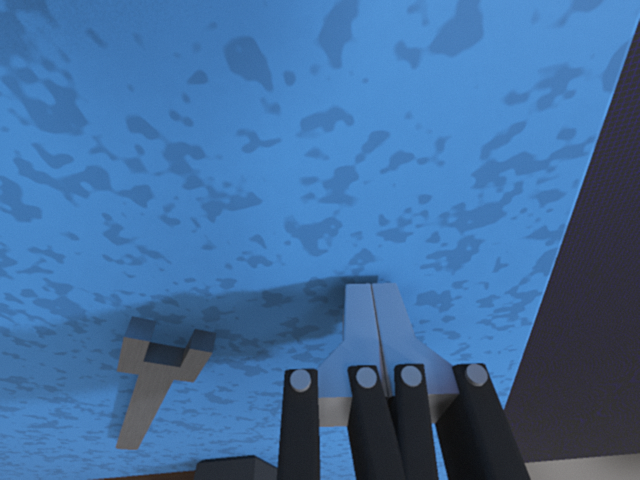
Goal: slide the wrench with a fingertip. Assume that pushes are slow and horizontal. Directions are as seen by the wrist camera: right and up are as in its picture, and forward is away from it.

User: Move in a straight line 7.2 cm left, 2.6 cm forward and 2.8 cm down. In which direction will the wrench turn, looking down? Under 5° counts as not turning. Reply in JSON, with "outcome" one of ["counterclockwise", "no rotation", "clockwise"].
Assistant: {"outcome": "counterclockwise"}

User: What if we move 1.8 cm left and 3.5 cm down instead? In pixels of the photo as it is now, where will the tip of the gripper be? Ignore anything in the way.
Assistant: (311, 415)

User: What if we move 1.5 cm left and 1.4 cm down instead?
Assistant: (319, 351)

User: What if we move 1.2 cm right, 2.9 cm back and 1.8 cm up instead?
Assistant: (437, 251)
